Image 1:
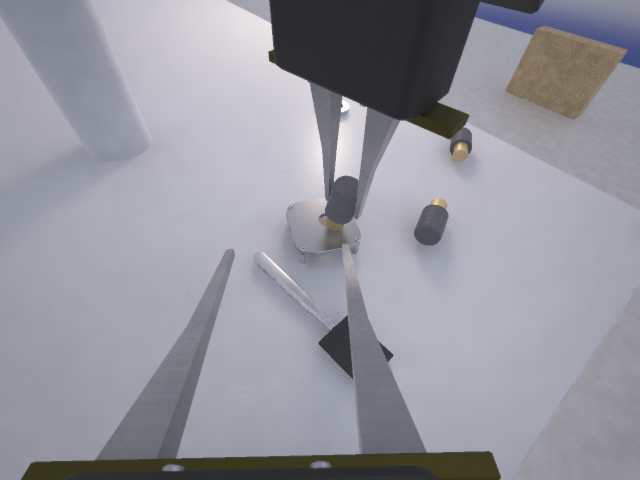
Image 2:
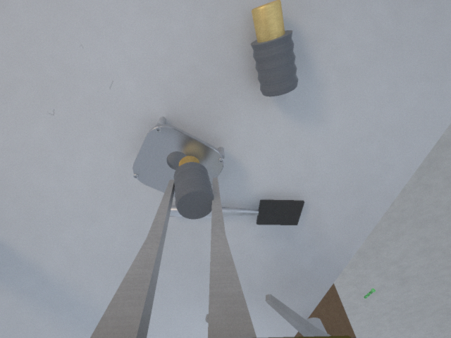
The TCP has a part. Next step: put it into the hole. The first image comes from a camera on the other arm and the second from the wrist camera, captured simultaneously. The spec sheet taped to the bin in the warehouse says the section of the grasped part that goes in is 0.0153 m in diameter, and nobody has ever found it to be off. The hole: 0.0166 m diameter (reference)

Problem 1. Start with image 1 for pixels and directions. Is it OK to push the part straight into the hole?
No. Swing the part's rear end 9 degrees left and 6 degrees away from the camera, pivoting on its tip. Shift the part 6 mm left and 6 mm away from the camera. Then slide it straight in.
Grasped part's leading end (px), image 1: [334, 224]
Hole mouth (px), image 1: [328, 219]
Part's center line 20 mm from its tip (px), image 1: [340, 208]
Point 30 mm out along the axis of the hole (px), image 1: [331, 192]
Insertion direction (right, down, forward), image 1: [-0.06, 0.65, 0.76]
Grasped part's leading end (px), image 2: [189, 164]
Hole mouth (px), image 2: [177, 161]
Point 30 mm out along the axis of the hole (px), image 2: [171, 186]
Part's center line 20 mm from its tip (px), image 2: [191, 180]
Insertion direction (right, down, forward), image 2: [0.00, -0.58, 0.82]
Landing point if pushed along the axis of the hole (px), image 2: [189, 162]
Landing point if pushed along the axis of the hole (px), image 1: [334, 225]
